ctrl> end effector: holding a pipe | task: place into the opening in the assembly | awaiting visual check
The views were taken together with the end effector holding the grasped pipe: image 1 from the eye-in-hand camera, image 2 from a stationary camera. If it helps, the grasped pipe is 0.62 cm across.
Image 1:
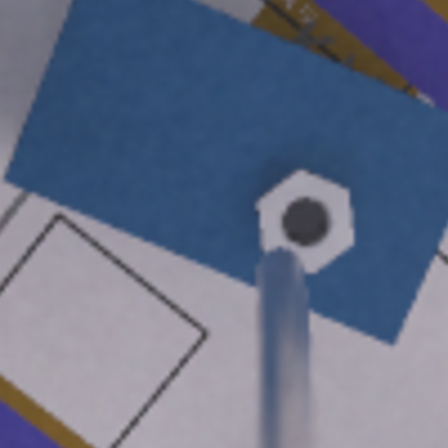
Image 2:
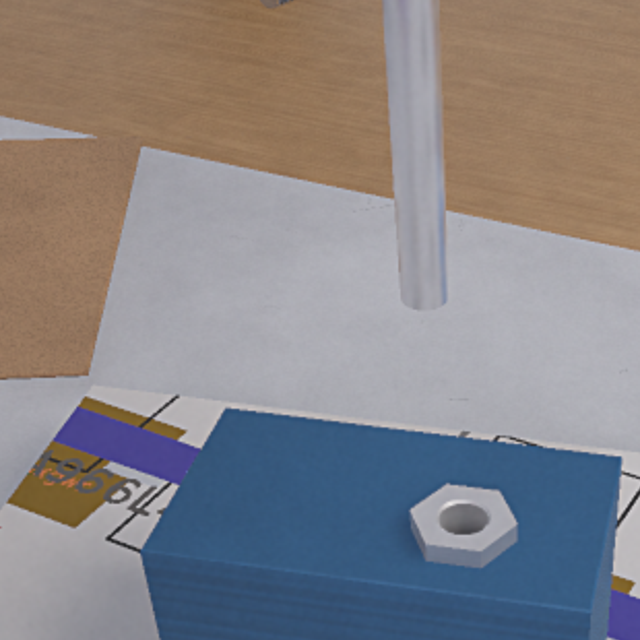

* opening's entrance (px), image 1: (306, 222)
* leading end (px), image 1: (280, 270)
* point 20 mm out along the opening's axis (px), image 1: (312, 235)
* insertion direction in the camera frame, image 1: [-0.02, -0.23, 0.97]
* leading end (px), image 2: (424, 296)
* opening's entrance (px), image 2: (463, 516)
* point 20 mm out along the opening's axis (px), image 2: (462, 408)
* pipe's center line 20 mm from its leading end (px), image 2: (417, 155)
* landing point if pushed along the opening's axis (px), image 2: (432, 531)
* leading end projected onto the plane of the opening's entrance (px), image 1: (273, 238)
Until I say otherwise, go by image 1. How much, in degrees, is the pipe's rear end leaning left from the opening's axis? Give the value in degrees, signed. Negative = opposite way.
1
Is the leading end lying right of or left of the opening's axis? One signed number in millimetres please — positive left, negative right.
5
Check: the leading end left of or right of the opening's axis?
left
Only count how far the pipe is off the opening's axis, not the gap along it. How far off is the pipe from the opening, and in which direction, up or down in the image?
2 mm down
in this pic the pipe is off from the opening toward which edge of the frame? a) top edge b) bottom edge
b
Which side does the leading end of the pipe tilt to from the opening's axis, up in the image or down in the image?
up
